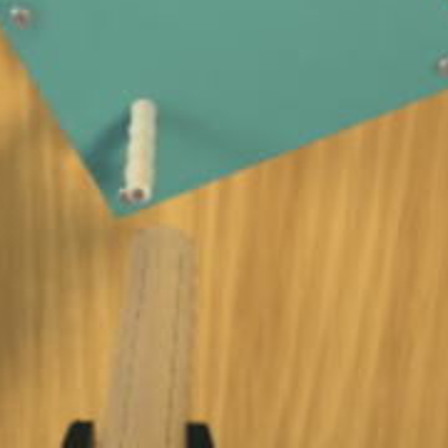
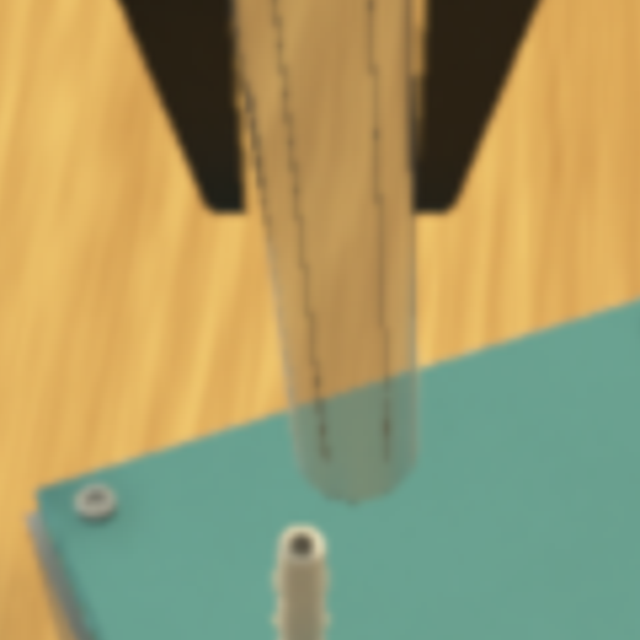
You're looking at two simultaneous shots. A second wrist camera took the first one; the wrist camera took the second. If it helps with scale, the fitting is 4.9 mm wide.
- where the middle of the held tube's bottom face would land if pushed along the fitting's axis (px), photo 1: [164, 192]
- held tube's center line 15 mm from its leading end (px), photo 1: [153, 355]
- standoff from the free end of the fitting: 11 mm
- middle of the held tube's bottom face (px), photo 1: [164, 248]
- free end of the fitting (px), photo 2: [301, 544]
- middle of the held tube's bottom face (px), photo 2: [356, 450]
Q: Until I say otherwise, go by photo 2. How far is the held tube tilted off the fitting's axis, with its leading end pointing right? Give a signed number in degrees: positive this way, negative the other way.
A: +5
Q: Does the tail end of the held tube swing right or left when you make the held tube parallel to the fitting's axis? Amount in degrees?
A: 5° right
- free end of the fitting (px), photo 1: [138, 194]
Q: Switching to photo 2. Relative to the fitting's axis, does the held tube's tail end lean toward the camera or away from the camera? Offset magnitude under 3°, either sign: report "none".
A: toward
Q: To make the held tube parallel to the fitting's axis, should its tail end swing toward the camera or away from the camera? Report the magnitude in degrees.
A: 5° away
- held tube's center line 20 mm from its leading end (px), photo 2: [341, 246]
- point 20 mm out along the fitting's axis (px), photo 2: [301, 362]
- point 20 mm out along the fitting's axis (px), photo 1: [131, 306]
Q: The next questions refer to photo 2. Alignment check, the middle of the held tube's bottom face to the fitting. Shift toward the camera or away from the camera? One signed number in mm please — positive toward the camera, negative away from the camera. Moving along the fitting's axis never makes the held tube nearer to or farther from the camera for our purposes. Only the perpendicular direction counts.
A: 0
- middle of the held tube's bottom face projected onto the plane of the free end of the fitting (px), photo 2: [351, 543]
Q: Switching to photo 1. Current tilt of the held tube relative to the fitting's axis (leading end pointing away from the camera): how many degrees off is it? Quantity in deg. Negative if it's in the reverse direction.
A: -5
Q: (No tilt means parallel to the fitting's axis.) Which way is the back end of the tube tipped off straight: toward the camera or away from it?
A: The back end is tipped away from the camera.
